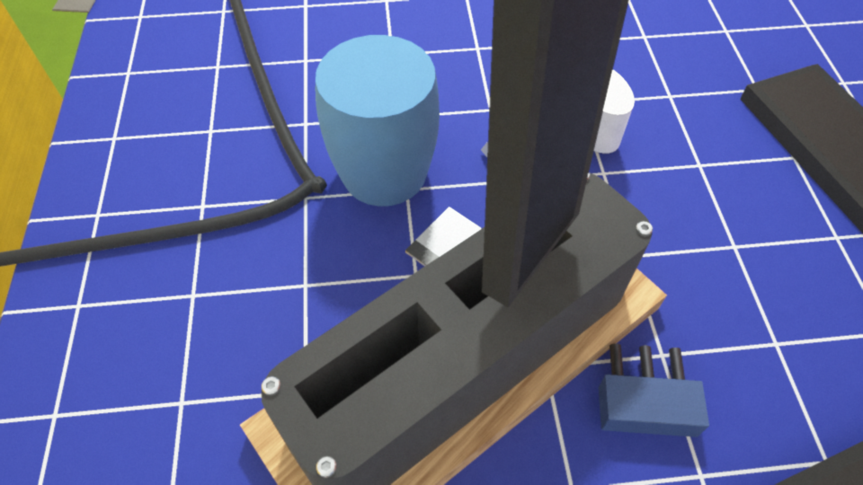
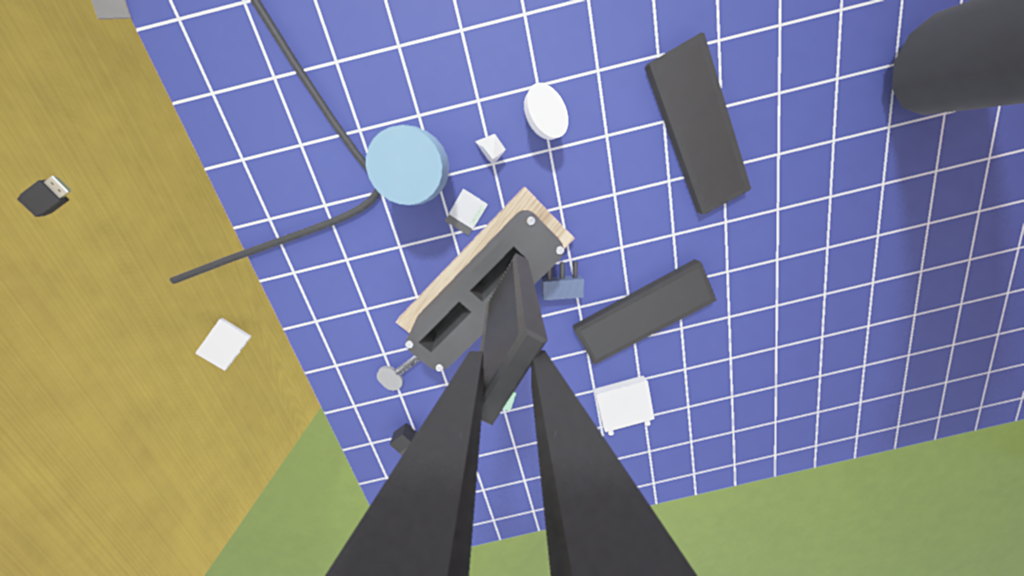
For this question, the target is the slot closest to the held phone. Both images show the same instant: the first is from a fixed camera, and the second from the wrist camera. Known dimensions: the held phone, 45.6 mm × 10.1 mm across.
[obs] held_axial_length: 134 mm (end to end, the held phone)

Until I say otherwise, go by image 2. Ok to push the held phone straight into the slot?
No. Tilt the held phone's back end 2 degrees right, pivoting on its tip. Twist it 15 degrees clockwise, as seen from its back end. Shift the held phone 6 mm left and 4 mm to the near side. Then push it straight in.

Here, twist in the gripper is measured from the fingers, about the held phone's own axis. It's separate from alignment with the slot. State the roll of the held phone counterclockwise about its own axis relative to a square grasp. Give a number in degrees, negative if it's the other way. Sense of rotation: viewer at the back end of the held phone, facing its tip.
-30
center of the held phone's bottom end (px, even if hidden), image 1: (531, 254)
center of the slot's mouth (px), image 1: (510, 259)
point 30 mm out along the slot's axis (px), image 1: (519, 208)
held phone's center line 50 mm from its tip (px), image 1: (546, 154)
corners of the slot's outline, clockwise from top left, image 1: (444, 283), (547, 212), (572, 236), (469, 310)
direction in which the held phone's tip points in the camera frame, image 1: [0.04, 0.57, 0.82]
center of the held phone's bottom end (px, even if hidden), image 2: (506, 282)
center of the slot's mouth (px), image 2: (497, 274)
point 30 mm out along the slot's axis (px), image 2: (498, 286)
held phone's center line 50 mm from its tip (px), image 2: (507, 306)
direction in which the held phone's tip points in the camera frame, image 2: [-0.02, -0.31, 0.95]
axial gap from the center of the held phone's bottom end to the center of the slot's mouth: 9 mm
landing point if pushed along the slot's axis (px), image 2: (506, 278)
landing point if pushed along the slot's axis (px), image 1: (528, 268)

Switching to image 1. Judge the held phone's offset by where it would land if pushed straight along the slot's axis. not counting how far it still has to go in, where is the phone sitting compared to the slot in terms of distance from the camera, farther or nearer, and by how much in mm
nearer, 2 mm

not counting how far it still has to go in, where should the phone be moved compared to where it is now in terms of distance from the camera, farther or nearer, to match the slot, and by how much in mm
farther, 2 mm

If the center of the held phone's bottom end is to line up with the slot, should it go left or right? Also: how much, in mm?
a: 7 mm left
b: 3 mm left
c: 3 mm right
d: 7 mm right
a

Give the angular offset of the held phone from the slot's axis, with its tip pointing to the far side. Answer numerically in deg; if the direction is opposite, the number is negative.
0
